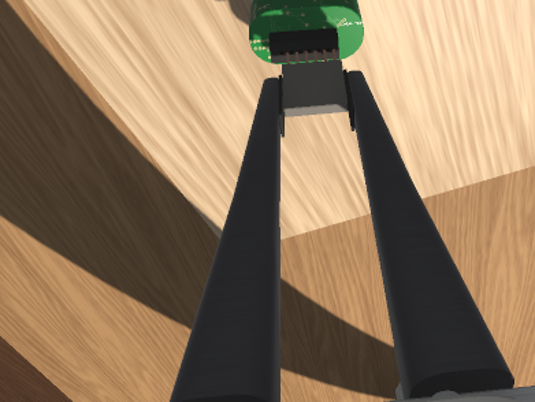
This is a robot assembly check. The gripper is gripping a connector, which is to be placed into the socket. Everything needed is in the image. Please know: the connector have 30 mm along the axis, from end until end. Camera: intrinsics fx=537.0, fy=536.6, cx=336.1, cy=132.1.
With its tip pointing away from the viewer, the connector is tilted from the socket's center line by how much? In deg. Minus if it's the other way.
-10
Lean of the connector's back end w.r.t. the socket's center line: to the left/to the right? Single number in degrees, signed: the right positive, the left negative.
0
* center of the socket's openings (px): (304, 51)
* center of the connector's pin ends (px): (310, 51)
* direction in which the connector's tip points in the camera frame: [-0.09, -0.77, 0.63]
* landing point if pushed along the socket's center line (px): (310, 51)
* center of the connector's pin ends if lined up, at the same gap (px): (304, 52)
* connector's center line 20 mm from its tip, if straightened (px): (313, 82)
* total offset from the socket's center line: 2 mm
